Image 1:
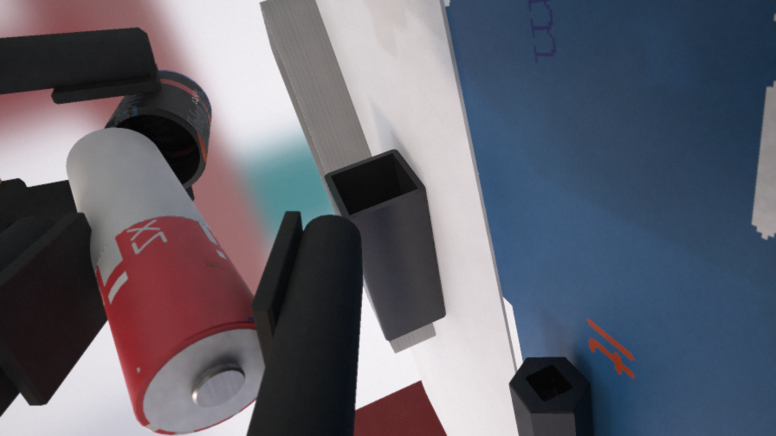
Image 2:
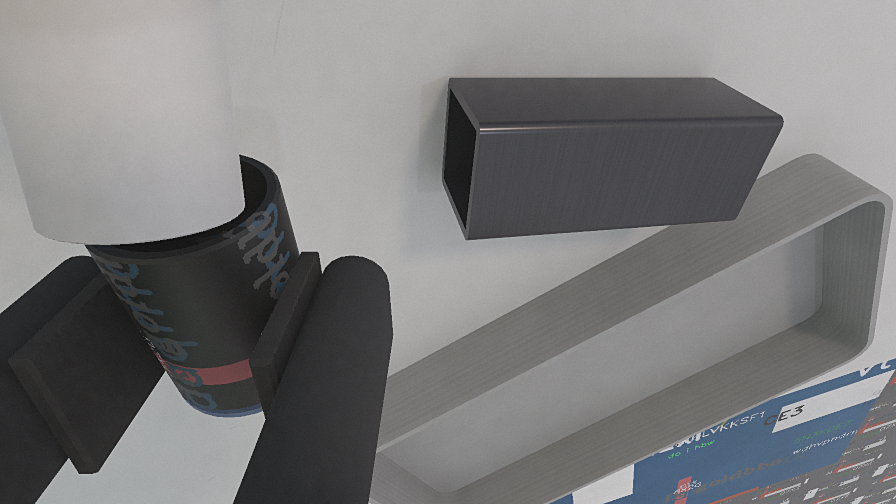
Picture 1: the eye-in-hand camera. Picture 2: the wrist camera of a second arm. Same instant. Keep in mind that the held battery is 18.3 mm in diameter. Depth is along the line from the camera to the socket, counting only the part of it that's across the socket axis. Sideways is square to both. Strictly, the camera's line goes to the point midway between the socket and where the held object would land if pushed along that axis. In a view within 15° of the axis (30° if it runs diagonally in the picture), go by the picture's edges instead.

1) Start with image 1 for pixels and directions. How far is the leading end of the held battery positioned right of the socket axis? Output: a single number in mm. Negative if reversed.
-6
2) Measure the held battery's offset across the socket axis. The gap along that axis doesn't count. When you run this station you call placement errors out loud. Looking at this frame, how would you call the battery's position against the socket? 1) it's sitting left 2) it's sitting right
1
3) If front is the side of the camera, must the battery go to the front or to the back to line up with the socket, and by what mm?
To the front, 5 mm.
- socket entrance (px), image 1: (155, 154)
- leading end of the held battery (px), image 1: (117, 166)
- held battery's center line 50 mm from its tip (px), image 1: (182, 307)
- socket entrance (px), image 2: (183, 198)
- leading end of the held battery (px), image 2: (148, 215)
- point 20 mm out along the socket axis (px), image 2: (104, 17)
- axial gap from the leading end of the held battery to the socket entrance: 3 mm
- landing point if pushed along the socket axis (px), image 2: (161, 239)
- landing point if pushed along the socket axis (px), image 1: (120, 160)
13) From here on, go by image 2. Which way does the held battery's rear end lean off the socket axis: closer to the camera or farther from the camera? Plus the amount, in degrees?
farther, 15°
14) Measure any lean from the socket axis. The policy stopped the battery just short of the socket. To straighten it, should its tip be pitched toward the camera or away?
Its tip should be pitched away from the camera.
